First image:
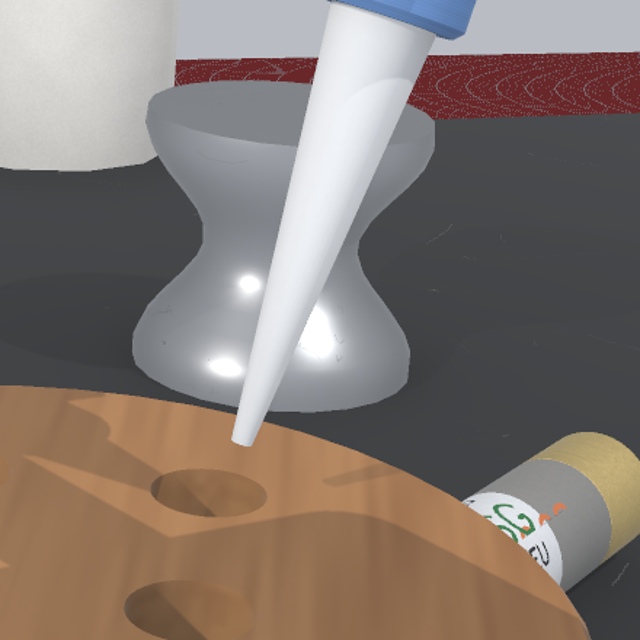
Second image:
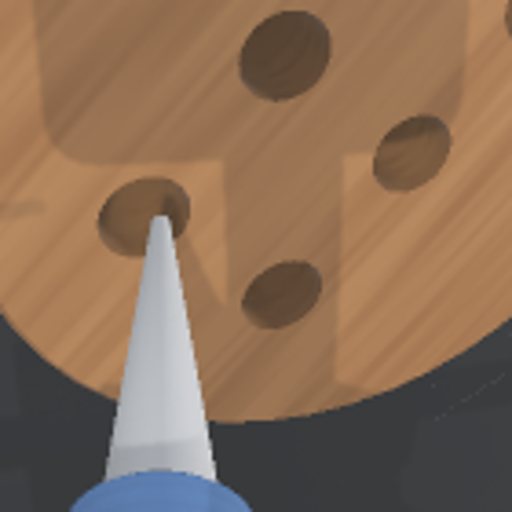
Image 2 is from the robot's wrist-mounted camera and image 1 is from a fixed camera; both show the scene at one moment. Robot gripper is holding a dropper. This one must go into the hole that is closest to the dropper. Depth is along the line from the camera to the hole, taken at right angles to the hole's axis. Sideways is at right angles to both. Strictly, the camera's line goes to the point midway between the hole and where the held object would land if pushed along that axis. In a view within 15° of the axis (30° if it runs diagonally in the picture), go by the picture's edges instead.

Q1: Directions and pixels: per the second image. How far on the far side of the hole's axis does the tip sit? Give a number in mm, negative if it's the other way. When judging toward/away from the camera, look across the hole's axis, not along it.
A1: -4.4
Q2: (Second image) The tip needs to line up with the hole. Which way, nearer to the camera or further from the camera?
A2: further
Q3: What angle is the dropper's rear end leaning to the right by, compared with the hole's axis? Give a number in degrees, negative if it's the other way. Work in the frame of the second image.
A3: -16
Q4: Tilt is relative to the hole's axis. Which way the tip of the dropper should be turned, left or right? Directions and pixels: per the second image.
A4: It should be turned to the left.
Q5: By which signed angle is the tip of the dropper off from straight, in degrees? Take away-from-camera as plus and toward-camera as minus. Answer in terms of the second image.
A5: +7°
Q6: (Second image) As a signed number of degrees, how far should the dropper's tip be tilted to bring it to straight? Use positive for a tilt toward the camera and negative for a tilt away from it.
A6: +7°
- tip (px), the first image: [241, 442]
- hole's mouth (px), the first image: [208, 492]
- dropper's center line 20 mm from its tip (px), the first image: [298, 272]
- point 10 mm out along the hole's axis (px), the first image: [215, 410]
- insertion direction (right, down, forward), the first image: [-0.07, 0.94, 0.34]
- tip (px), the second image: [160, 222]
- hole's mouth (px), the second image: [144, 218]
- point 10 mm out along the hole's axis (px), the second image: [167, 261]
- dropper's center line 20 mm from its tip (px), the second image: [160, 325]
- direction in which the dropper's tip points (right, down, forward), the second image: [0.00, -0.48, 0.87]
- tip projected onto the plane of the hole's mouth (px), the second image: [143, 190]
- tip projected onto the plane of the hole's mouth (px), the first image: [236, 507]
